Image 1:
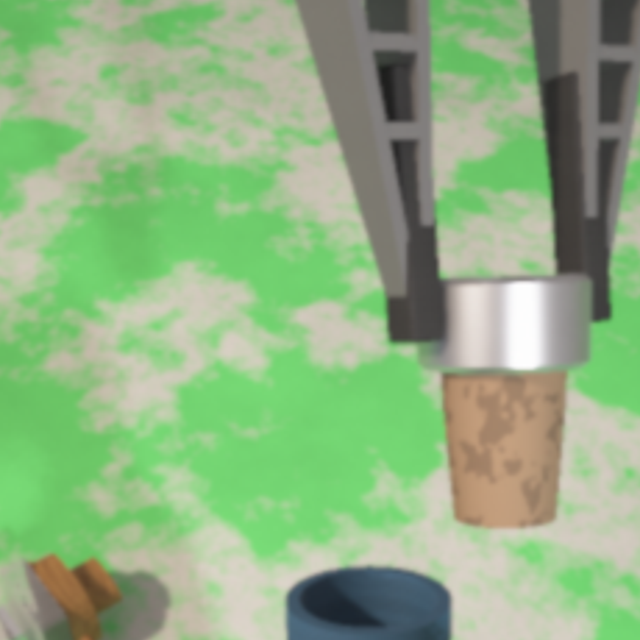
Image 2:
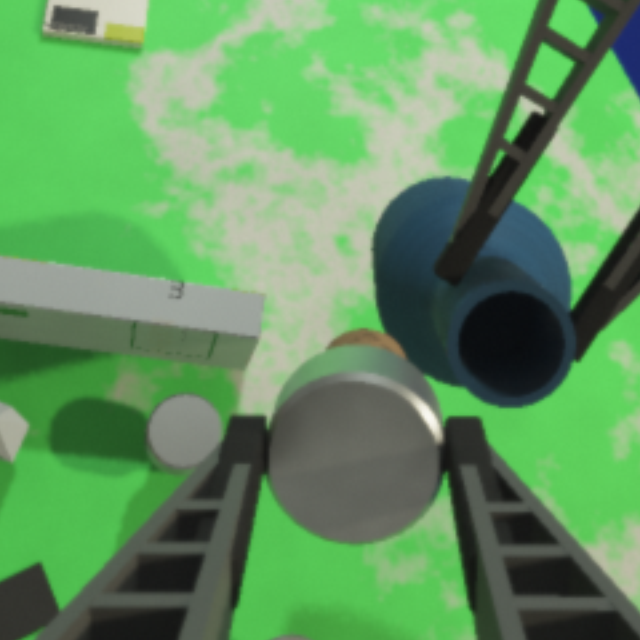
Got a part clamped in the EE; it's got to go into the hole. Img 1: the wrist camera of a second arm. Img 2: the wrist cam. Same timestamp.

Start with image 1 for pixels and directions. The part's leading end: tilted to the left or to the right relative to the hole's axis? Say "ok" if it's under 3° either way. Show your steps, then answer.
Leading end at [504, 517]
30 mm back along its center line: [503, 320]
If it were straight, that would be at [511, 322]
The difference has a component of 7.2 px to the left
At about 6.84 px/mm, that's 7.2 / 6.84 = 1.1 mm
Its back end leans asin(1.1 / 30) = 2° that way, so its leading end points to the right
Answer: ok

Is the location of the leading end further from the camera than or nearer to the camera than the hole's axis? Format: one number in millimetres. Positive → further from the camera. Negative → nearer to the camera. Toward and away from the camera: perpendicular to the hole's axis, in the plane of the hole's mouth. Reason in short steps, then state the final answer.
Image 1: leading end at [504, 517], hole at [368, 597]
Image 2: leading end at [364, 371], hole at [511, 344]
Let g be the gap along the axis, d the offset away from image 1's camera, and s the offset to the right in image 1
s ≈ 19.5 mm
In image 1 it looks 12.1 mm out along the axis: 0.91 g + 0.41 d - 0.03 s = 12.1
In image 2 it looks -23.8 mm across the axis (right is positive): -0.95 d - 0.33 s = -23.8
Solving: g = 5.7 mm, d = 18.3 mm
Answer: 18.3

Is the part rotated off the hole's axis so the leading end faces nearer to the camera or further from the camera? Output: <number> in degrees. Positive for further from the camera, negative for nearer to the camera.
-7
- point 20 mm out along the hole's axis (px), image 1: [368, 459]
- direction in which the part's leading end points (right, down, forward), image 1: [0.03, 0.99, 0.15]
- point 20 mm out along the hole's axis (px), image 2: [529, 370]
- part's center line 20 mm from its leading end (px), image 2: [358, 416]
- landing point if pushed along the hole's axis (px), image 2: [363, 363]
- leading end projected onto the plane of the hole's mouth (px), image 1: [503, 552]
